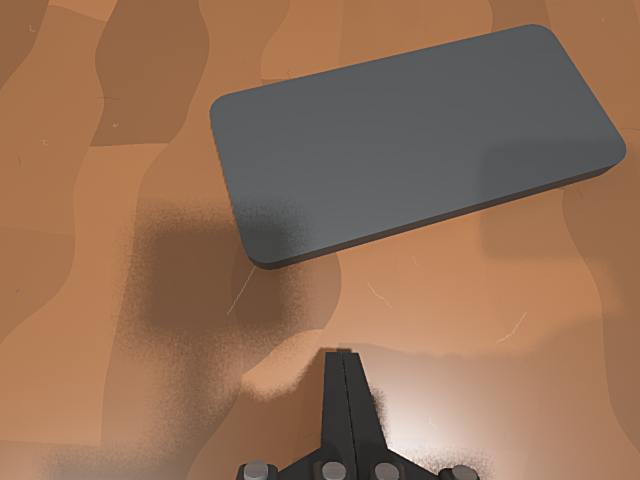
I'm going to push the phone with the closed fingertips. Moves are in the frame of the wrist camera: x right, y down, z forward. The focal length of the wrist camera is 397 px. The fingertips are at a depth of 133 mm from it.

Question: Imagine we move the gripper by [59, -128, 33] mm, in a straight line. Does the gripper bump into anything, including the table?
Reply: Yes.

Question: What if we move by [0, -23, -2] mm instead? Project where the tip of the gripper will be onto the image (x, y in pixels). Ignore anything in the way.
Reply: [341, 303]

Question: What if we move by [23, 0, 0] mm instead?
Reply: [409, 371]
